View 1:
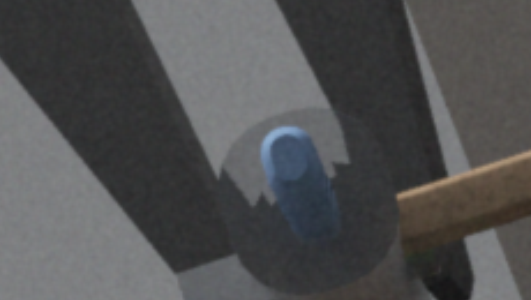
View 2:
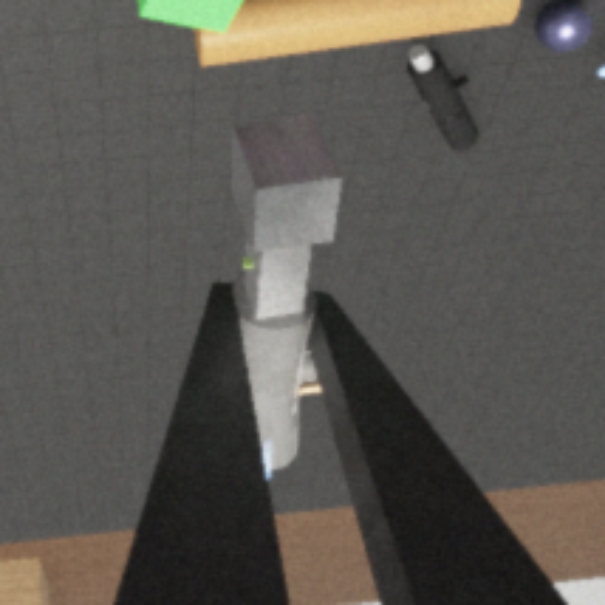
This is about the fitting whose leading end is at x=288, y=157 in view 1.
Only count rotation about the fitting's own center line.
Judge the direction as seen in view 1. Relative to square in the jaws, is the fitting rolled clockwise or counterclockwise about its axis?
Clockwise
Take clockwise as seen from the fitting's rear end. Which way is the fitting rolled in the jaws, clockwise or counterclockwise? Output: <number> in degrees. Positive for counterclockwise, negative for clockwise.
11
